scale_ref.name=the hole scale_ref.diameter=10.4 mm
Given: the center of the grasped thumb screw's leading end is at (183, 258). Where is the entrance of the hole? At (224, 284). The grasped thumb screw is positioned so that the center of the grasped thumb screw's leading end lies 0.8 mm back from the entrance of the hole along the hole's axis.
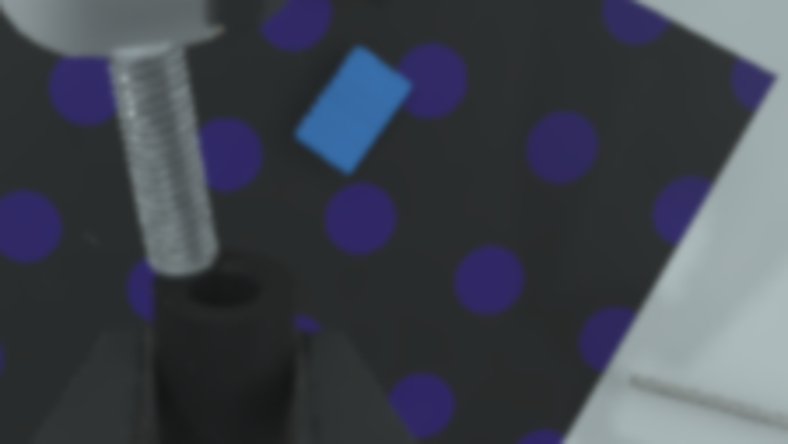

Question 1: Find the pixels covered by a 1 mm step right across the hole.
7.1
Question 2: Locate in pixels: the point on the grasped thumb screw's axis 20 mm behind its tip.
(159, 131)
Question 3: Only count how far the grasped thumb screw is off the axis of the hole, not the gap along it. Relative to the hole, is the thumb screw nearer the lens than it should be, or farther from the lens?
Farther
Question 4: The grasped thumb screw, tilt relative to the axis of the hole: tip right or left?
right
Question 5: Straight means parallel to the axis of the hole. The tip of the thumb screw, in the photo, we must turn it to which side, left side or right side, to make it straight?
left
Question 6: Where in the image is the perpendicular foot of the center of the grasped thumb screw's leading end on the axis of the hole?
(224, 279)
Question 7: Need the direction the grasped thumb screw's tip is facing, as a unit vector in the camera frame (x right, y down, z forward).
[0.14, 0.81, 0.56]
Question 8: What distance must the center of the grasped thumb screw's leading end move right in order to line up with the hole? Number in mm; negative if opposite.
+5.8
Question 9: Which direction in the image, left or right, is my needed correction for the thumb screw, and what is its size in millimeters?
Right, 5.8 mm
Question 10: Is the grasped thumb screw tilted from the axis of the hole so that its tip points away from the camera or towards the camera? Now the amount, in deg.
away, 0.8°
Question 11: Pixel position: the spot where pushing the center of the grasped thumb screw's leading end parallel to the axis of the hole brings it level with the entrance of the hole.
(183, 263)
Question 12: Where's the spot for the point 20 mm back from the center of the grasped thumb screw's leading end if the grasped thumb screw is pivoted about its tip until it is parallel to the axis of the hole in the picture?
(180, 128)
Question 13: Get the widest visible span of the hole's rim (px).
73 px
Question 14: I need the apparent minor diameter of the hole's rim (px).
37 px
